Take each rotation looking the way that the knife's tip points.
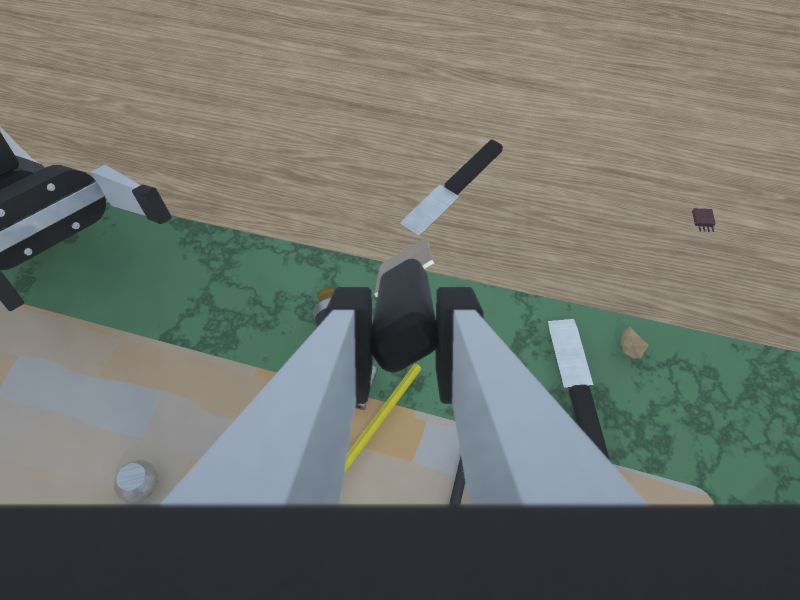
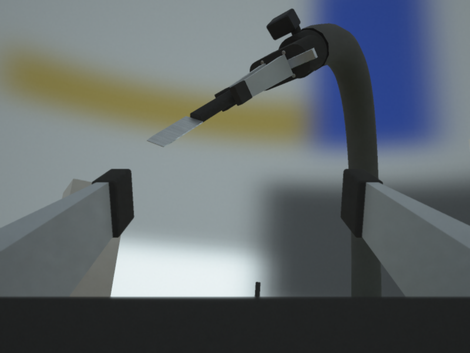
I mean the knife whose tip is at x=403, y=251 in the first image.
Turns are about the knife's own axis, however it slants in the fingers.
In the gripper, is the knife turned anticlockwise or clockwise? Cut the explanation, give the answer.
Anticlockwise
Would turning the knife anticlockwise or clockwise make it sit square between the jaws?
Clockwise
